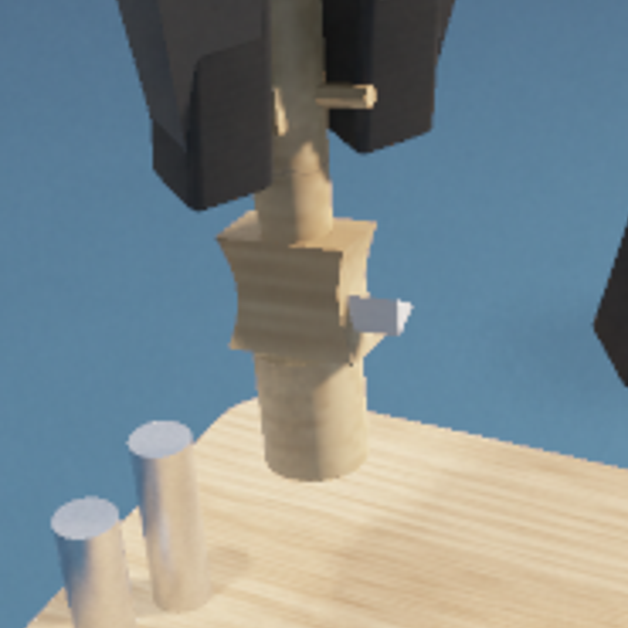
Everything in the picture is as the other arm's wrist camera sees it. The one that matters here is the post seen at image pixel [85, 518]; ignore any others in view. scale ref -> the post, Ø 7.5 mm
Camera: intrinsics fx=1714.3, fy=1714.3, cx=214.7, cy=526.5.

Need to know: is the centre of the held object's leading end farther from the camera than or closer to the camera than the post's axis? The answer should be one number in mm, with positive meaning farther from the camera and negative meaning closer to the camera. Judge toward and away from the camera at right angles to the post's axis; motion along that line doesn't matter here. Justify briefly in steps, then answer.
Leading end at [317, 457], post at [85, 518]
Gap along the axis ≈ 1.8 mm
Pushed straight on, it lands at [318, 470]
Its miss has a component of 16.8 px farther from the camera
Scale that way ≈ 5.36 px/mm
Offset = 16.8 / 5.36 = 3.1 mm
So: 3.1
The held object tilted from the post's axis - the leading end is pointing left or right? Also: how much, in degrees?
0 degrees
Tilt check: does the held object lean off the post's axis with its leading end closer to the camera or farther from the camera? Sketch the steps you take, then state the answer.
If it were straight, the held object would be seen about 54° from end-on
It's seen about 61° from end-on
Its rear end leans 61 - 54 = 7° farther from the camera, so its leading end points closer to the camera
So: closer
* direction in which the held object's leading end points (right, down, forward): [0.11, 0.85, 0.51]
